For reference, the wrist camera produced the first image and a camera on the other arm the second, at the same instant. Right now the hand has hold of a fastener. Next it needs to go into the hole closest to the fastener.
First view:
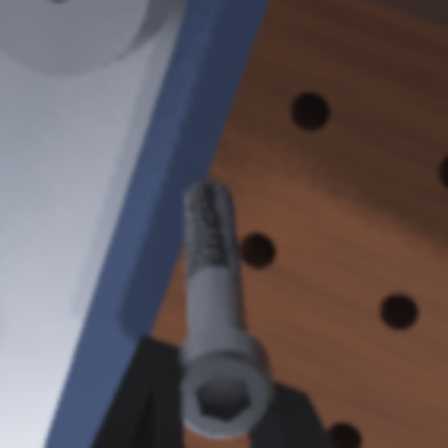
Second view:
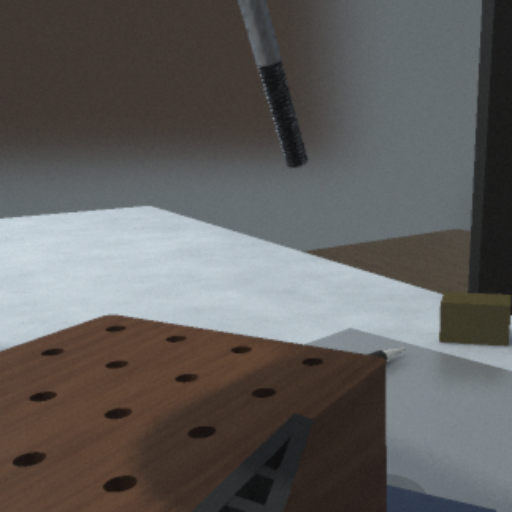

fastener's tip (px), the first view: (208, 201)
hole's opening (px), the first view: (309, 111)
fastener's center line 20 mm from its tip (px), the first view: (215, 293)
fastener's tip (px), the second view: (297, 163)
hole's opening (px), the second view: (312, 361)
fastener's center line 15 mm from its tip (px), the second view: (276, 87)
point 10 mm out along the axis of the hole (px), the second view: (310, 321)
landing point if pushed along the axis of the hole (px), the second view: (309, 361)
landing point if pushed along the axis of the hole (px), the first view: (307, 117)
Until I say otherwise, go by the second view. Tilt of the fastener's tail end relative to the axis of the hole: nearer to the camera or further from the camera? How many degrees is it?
nearer, 16°
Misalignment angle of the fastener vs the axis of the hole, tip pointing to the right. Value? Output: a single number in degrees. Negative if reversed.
+12
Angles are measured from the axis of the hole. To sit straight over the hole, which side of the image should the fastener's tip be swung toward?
Left
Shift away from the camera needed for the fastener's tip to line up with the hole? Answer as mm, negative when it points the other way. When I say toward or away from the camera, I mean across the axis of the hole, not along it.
-0.4
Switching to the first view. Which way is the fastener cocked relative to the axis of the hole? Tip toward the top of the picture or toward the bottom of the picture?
up
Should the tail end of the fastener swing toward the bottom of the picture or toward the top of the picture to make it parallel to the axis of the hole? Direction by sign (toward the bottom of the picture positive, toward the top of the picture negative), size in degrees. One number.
-8
